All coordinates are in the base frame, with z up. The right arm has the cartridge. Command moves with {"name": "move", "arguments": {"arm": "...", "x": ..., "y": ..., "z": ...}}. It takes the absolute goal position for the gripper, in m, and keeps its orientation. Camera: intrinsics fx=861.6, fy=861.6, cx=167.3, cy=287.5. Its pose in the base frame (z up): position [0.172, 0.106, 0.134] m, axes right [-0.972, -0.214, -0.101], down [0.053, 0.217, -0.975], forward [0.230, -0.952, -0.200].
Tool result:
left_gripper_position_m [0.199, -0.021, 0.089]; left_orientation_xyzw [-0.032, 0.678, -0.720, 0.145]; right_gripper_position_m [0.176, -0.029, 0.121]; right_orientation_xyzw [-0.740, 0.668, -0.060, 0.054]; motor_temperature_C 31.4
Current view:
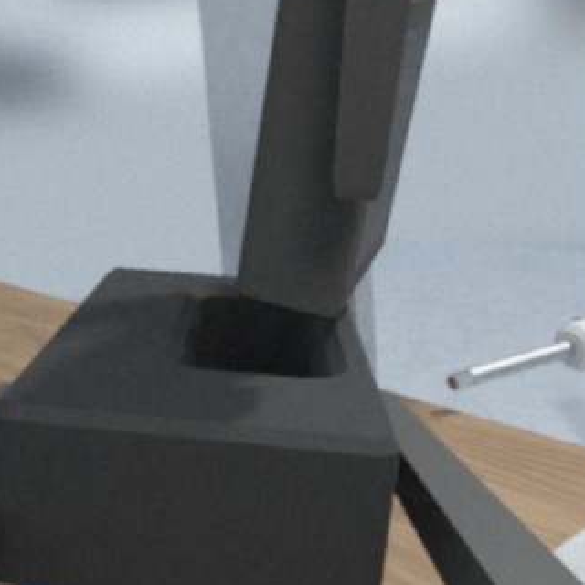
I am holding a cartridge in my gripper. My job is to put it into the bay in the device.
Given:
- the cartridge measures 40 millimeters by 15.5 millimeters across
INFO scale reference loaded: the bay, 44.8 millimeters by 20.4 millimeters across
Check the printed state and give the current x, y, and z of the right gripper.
[0.176, -0.029, 0.121]
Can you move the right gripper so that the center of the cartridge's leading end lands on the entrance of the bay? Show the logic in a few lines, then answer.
Now at [0.176, -0.029, 0.121]
Move by [0.008, 0.013, -0.005]
x: 0.176 + 0.008 = 0.184
y: -0.029 + 0.013 = -0.016
z: 0.121 - 0.005 = 0.116
So: {"name": "move", "arguments": {"arm": "right", "x": 0.184, "y": -0.016, "z": 0.116}}
